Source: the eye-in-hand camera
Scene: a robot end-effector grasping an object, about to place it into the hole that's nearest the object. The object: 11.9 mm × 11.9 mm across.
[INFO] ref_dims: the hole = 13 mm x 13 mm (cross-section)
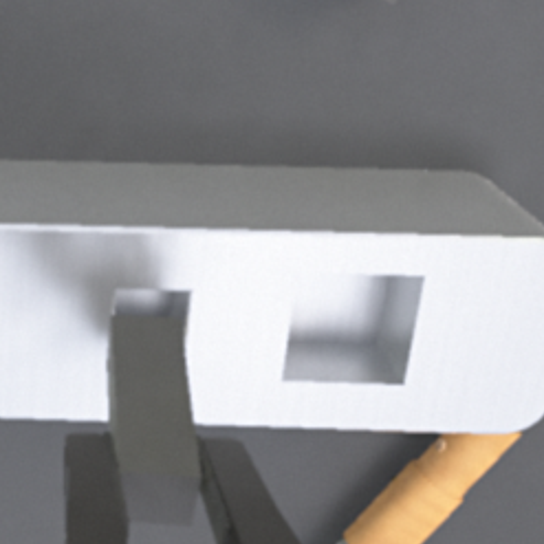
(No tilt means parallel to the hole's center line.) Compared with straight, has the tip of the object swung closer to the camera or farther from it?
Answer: closer
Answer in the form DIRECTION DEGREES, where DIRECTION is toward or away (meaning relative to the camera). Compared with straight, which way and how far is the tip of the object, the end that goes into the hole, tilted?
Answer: toward 14
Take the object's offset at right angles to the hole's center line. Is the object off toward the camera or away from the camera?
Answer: toward the camera
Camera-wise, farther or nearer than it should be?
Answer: Nearer
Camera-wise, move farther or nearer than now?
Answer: Farther
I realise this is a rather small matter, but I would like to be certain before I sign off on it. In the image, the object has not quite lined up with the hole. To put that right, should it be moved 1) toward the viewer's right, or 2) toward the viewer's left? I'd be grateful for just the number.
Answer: 1
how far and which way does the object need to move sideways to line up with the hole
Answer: 2.2 mm right
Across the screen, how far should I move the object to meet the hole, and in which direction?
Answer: 2.2 mm to the right
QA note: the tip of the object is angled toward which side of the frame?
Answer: Right
